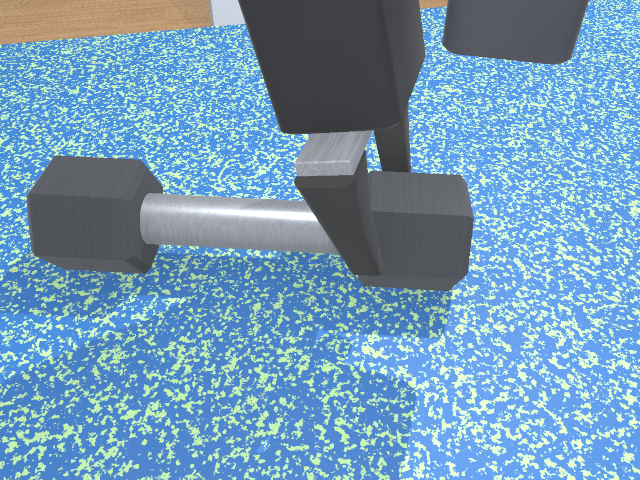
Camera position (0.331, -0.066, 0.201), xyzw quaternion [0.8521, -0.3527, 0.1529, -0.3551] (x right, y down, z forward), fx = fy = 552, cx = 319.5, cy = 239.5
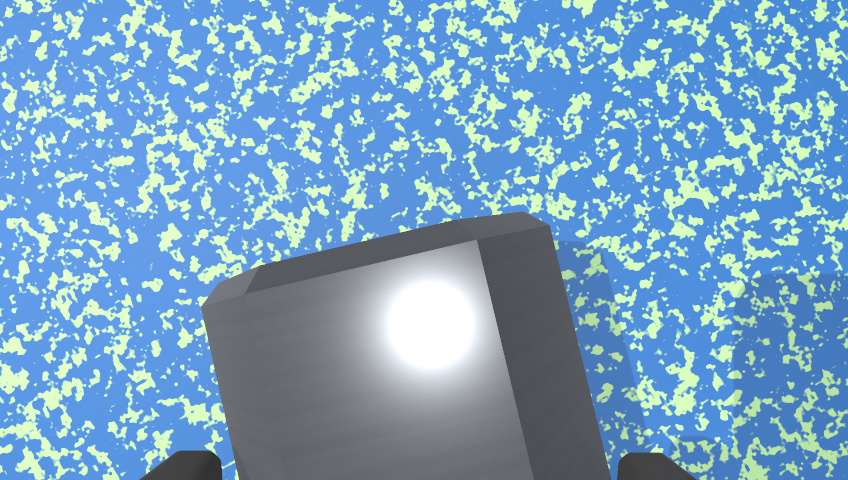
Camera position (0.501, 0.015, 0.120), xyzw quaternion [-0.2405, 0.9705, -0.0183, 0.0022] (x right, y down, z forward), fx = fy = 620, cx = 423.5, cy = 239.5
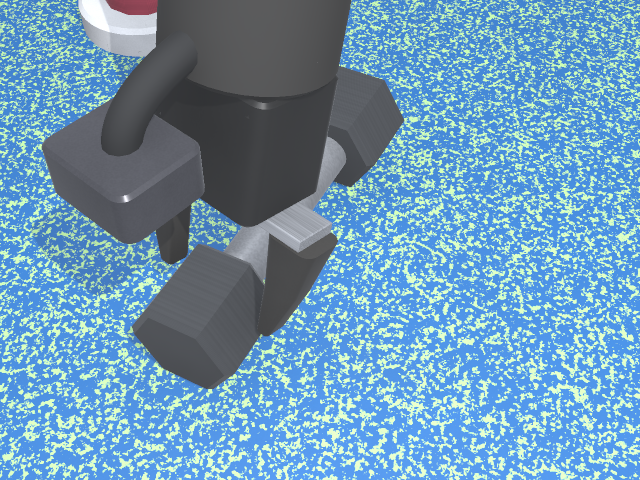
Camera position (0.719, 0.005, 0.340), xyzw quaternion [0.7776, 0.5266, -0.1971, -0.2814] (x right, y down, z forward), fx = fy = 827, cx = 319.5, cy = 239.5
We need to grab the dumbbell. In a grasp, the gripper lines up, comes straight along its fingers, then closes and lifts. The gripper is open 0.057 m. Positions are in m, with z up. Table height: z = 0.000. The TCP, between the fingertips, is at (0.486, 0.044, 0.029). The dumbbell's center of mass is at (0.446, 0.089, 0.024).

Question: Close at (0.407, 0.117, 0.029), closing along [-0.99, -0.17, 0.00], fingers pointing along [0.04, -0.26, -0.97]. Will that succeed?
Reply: No
